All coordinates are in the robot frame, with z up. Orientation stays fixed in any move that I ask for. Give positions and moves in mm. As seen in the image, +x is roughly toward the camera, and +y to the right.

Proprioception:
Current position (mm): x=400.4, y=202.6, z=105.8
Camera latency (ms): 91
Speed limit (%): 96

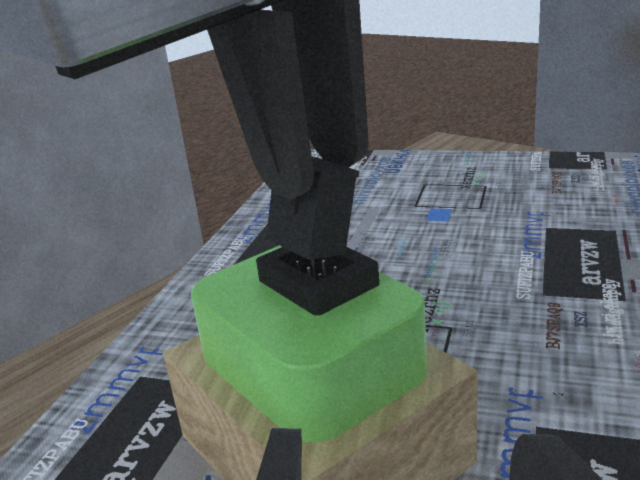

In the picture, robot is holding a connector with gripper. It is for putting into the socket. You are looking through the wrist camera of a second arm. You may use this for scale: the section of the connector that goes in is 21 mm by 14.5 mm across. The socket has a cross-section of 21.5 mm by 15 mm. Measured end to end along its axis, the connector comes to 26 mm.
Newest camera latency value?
91 ms
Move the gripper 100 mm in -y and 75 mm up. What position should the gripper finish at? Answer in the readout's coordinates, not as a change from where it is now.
x=400.4, y=102.6, z=180.8
